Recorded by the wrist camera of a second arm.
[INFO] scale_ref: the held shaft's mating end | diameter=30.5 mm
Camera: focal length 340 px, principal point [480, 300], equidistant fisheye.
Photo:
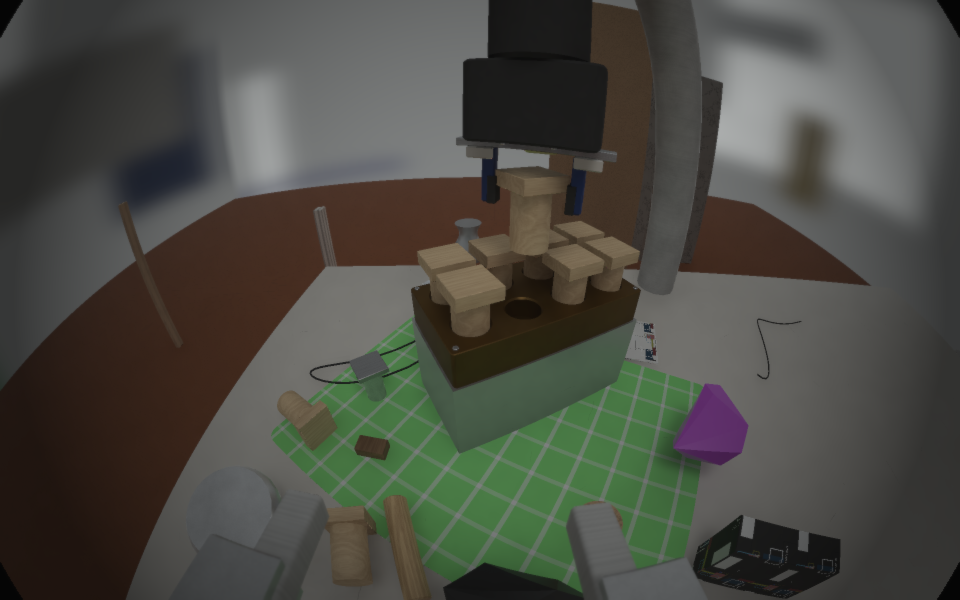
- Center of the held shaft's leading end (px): [528, 247]
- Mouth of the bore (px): [523, 307]
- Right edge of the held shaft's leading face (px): [548, 248]
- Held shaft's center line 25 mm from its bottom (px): [530, 216]
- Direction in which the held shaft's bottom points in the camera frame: [0.01, 0.84, 0.54]
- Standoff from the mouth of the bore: 55 mm
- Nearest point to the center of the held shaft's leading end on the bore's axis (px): [527, 248]
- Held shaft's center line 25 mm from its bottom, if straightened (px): [530, 216]
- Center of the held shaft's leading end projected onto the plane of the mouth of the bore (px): [524, 305]

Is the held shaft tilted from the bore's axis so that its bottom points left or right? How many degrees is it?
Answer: 0°

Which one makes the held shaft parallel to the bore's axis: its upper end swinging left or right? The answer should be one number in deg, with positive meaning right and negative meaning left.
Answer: 0
